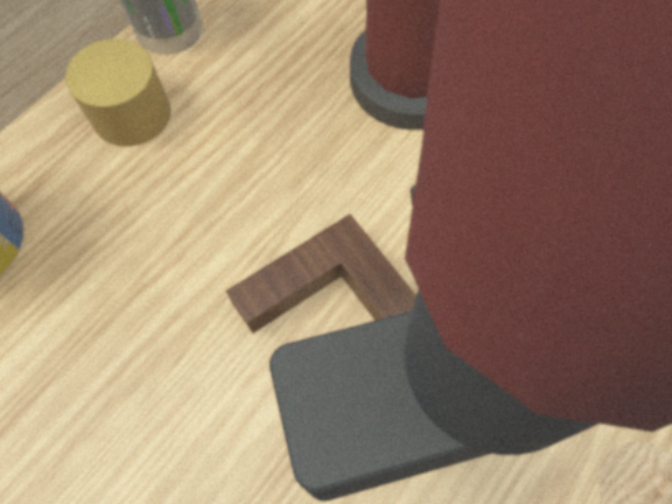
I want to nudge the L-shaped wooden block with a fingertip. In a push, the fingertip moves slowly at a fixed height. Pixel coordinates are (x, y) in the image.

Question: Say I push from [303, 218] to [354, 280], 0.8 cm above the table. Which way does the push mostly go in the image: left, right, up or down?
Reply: down

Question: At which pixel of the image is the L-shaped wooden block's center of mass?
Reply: [343, 288]

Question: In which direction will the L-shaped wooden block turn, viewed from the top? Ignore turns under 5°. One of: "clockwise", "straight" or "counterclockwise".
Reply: clockwise
